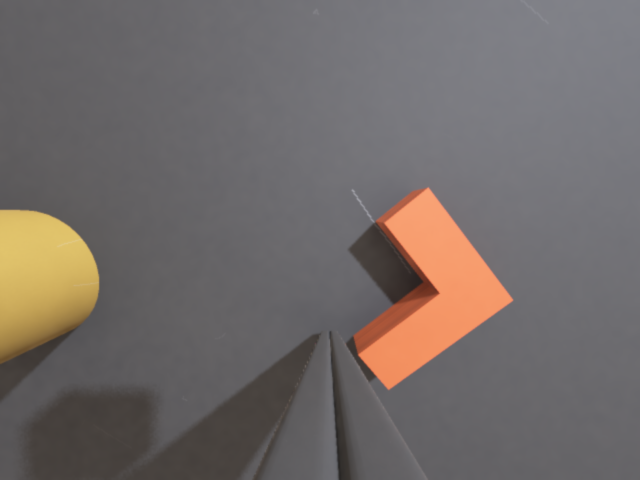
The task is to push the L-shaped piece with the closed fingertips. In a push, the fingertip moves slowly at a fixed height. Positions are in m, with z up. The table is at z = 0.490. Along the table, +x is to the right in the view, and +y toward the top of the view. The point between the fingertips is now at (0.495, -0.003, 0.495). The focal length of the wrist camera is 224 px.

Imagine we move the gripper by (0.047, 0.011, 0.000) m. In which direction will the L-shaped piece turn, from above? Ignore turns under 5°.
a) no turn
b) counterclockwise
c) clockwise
b
